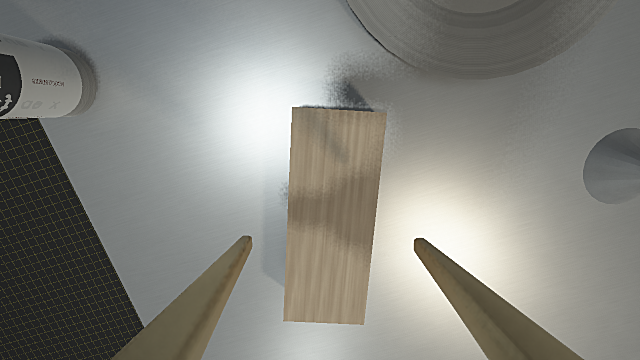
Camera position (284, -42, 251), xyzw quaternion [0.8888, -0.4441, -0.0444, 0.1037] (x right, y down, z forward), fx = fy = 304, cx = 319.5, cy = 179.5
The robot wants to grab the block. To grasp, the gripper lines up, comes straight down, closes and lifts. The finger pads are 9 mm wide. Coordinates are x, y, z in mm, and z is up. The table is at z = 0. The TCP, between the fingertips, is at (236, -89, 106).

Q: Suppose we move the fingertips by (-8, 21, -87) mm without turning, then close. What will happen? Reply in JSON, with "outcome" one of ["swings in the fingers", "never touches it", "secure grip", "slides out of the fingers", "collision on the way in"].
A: {"outcome": "collision on the way in"}

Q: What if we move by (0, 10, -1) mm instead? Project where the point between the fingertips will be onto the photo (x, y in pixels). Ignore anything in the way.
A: (318, 231)

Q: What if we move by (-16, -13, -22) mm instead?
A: (332, 259)

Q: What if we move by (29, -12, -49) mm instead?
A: (371, 189)

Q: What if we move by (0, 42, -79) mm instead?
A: (282, 166)
